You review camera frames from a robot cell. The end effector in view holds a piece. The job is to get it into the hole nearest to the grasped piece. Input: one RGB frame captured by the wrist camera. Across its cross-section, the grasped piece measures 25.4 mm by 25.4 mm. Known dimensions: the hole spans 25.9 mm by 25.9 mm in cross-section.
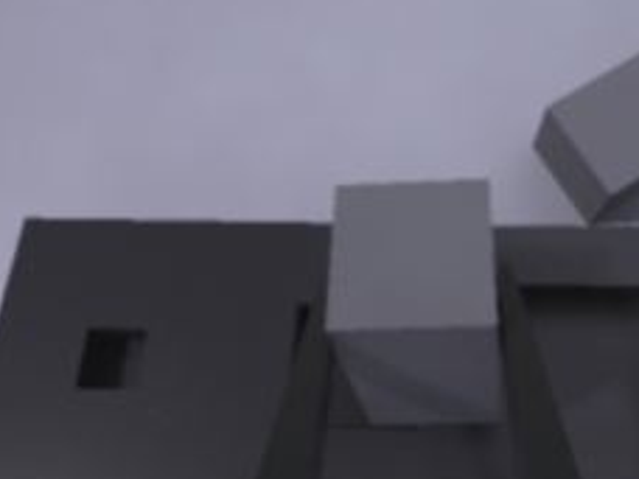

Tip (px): (434, 361)
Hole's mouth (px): (354, 362)
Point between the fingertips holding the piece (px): (418, 271)
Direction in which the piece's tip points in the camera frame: [0.09, 0.55, 0.83]
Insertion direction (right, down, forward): [0.00, 0.49, 0.87]
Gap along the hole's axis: 2.3 mm
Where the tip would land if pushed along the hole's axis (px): (434, 364)

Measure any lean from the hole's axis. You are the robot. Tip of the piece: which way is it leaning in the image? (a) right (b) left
a

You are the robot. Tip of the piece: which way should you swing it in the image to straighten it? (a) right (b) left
b

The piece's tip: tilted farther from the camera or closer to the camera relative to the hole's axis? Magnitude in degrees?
Closer, 5°

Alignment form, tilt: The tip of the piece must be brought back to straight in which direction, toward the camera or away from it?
The tip must be brought back 5° away from the camera.

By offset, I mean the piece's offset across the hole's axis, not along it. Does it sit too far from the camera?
No.

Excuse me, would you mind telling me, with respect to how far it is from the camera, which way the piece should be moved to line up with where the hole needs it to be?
Farther from the camera

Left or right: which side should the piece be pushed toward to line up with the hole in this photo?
left
